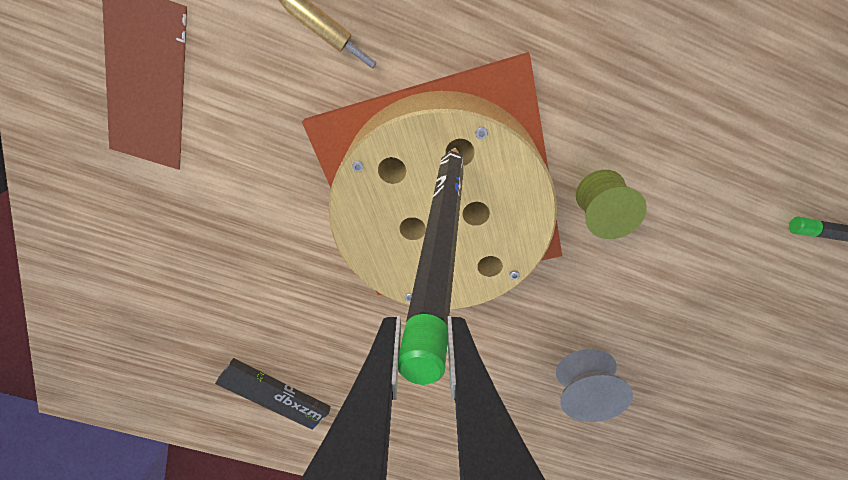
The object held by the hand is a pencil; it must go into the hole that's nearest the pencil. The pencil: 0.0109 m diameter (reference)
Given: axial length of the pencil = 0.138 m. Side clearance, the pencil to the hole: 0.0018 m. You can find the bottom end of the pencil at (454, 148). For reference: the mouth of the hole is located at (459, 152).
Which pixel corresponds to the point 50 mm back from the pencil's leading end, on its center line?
(447, 195)

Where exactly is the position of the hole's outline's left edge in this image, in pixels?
(445, 154)

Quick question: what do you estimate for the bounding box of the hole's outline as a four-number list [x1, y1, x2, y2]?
[445, 138, 474, 166]

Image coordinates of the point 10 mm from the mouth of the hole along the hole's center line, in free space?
(460, 160)

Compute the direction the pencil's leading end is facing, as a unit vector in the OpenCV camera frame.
[0.11, -0.53, 0.84]

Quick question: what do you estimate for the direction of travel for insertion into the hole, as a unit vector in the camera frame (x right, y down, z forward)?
[0.04, -0.52, 0.85]

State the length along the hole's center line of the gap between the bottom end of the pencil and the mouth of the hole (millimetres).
2.7 mm

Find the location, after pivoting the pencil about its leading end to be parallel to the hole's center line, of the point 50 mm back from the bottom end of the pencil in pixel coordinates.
(457, 194)

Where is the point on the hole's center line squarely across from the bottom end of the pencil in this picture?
(460, 154)

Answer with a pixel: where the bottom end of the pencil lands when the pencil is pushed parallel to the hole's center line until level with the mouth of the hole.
(454, 146)

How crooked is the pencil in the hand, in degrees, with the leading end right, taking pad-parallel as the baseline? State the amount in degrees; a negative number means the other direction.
6

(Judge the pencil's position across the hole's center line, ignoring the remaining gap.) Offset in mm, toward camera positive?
3.2 mm

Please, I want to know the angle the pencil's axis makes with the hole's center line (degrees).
4°
